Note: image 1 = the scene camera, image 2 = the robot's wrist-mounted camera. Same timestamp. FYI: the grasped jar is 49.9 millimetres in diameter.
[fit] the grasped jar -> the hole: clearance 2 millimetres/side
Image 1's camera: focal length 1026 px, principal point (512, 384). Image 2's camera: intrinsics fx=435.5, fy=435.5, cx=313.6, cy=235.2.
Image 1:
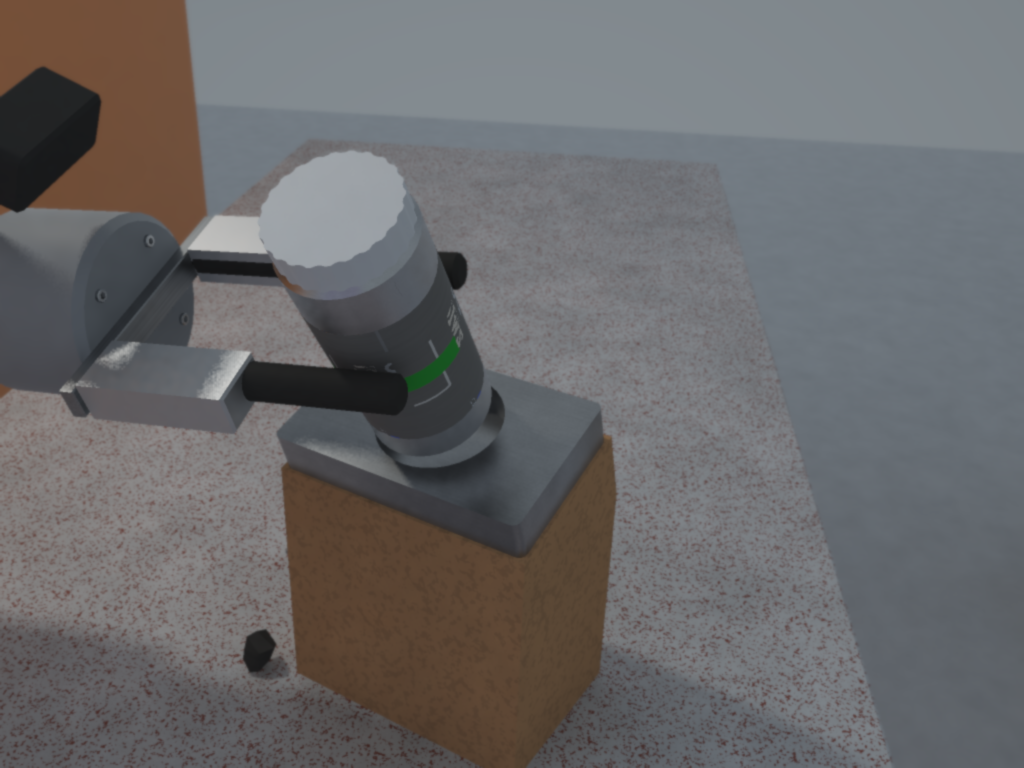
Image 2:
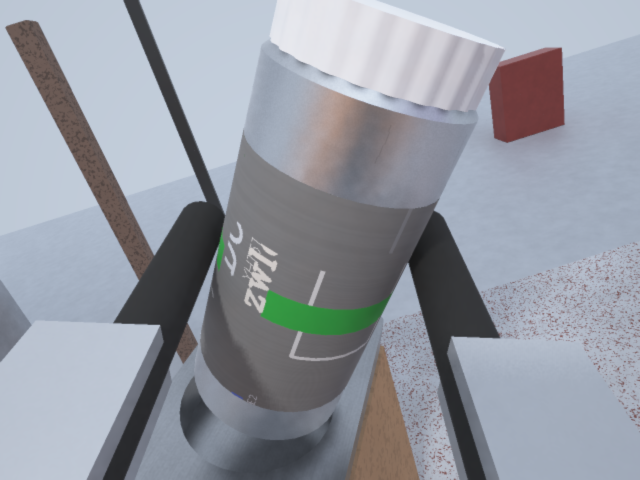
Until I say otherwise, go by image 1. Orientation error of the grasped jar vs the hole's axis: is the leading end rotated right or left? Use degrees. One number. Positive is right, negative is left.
8

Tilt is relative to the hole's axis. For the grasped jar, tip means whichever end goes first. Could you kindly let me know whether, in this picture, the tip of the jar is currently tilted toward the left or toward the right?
The tip is tilted toward the right.

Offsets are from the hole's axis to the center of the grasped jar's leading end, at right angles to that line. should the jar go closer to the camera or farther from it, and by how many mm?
farther from the camera, 3.5 mm

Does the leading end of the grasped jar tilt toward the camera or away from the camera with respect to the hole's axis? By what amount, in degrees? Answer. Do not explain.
Away, 13°

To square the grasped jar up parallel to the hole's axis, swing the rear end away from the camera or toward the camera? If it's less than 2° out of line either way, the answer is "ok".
Away
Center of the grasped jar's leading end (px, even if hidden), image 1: (431, 403)
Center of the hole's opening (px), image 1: (439, 418)
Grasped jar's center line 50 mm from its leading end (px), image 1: (394, 330)
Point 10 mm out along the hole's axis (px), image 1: (435, 401)
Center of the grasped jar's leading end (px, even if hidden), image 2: (268, 374)
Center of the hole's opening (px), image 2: (258, 398)
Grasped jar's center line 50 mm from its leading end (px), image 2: (308, 259)
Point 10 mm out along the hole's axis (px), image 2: (257, 379)
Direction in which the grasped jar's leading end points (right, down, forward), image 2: [-0.28, 0.82, 0.51]
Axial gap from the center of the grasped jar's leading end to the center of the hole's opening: 12.3 mm
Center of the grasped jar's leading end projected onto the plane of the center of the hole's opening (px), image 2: (269, 398)
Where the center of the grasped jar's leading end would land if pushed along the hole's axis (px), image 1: (436, 425)
